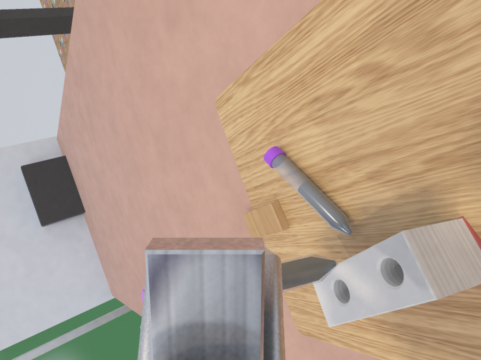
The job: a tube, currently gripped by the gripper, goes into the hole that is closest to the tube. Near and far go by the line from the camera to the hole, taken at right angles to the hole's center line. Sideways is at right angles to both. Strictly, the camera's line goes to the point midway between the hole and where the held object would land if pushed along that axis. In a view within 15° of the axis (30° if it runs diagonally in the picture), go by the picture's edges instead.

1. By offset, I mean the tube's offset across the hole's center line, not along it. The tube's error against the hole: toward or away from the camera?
Away
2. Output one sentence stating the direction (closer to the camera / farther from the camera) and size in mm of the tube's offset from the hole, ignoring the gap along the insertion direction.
The tube is 5.9 mm farther from the camera.
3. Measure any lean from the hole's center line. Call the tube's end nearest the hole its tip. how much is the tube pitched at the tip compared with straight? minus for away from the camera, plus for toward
+3°
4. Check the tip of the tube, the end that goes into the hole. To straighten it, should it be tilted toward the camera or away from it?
Away from it
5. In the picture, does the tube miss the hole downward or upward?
It misses upward in the picture.
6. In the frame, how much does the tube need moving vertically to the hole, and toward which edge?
10.1 mm, toward the bottom edge
